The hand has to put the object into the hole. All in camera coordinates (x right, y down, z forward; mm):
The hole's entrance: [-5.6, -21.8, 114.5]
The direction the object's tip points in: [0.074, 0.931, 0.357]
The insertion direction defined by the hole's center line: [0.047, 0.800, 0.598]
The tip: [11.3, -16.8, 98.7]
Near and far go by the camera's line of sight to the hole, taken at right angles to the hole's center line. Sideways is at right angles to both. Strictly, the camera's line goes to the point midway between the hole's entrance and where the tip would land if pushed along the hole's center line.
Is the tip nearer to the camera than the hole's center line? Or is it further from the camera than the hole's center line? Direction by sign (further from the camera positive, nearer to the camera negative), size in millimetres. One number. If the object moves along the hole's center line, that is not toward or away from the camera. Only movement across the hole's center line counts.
-15.5

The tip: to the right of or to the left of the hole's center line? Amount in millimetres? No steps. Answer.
17.2 mm right

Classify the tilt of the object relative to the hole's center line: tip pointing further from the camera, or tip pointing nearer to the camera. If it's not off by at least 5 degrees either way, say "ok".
nearer

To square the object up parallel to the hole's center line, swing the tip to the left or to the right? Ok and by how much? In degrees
2 degrees left
